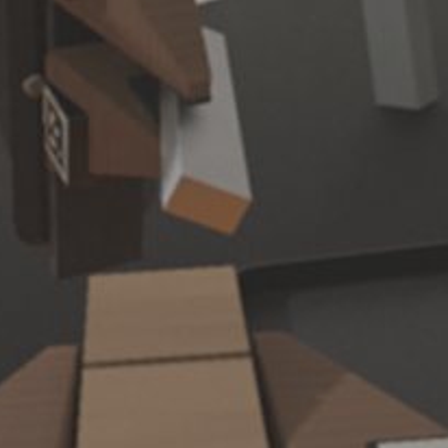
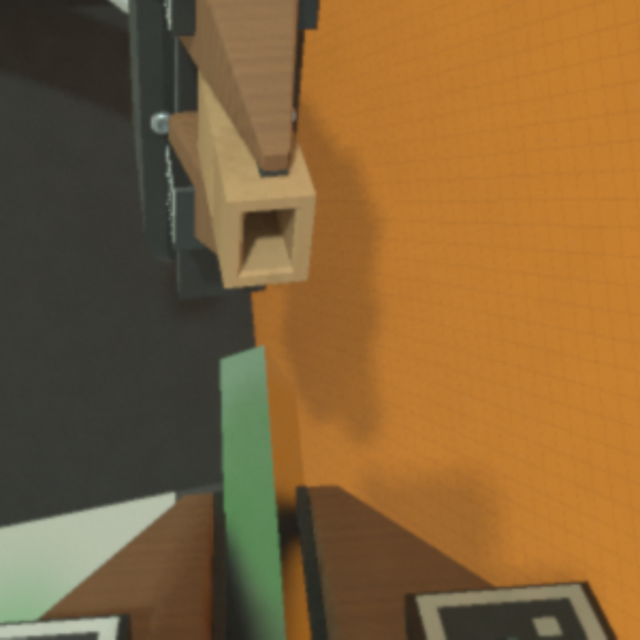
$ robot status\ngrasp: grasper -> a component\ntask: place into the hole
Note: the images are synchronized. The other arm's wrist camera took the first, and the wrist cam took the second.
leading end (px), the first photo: (206, 204)
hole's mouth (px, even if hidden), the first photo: (164, 318)
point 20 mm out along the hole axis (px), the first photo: (159, 234)
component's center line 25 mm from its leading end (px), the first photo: (198, 116)
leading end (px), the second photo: (258, 374)
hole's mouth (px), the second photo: (268, 243)
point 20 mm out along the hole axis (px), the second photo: (294, 340)
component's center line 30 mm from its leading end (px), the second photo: (272, 581)
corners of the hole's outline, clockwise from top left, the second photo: (244, 214), (297, 210), (291, 269), (242, 274)
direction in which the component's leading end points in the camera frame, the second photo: [-0.05, -0.60, 0.80]
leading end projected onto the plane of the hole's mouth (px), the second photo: (238, 278)
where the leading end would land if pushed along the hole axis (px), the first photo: (219, 282)
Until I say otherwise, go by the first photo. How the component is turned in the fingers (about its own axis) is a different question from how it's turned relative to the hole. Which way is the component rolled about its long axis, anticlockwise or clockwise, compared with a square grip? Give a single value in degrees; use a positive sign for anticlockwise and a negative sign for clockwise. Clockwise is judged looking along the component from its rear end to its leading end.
22
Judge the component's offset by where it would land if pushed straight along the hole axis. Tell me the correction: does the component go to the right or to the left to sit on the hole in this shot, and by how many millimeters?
To the left, 8 millimeters
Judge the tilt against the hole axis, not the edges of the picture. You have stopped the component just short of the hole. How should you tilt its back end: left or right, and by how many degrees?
Left, 2°
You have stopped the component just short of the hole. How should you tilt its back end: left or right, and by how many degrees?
Left, 2°
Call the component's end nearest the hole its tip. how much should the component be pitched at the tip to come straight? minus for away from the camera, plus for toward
+6°
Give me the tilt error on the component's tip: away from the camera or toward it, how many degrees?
Away from the camera, 6°
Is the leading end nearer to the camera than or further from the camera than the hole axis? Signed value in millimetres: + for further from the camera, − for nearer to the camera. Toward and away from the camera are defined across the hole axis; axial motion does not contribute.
-4
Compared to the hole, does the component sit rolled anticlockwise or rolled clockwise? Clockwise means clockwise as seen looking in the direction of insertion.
anticlockwise
